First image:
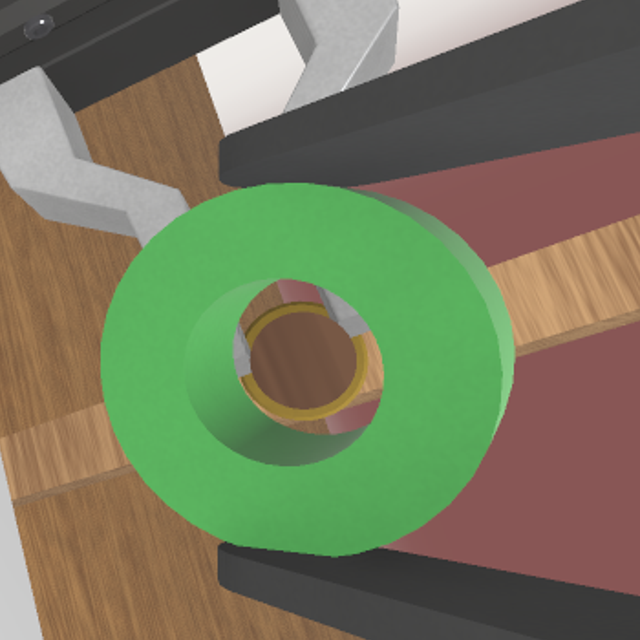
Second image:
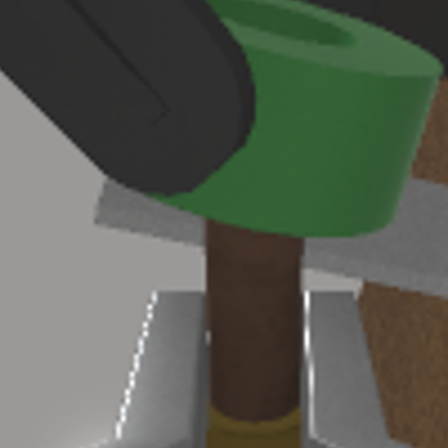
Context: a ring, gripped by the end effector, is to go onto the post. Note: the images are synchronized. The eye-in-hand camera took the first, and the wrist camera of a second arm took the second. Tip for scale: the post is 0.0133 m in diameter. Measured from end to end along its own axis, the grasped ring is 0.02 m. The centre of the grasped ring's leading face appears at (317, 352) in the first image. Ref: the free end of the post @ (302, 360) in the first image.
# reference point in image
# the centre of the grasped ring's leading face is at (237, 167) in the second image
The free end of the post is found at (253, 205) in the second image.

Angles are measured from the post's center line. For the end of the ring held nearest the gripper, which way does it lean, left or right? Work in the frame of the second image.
right
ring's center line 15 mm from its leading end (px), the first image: (289, 367)
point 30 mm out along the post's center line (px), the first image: (304, 360)
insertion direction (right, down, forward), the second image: [0.00, 0.90, 0.43]
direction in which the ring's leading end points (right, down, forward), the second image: [-0.25, 0.89, 0.38]
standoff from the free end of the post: 5.5 mm
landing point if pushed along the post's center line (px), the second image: (238, 206)
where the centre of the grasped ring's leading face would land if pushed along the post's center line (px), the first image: (316, 353)
